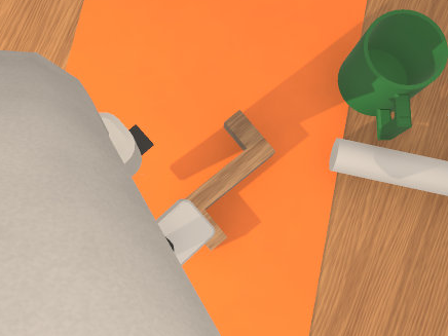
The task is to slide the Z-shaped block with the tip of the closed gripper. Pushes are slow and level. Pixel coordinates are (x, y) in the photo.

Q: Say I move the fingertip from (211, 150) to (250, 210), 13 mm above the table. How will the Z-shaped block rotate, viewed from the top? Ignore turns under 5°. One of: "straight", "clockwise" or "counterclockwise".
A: clockwise
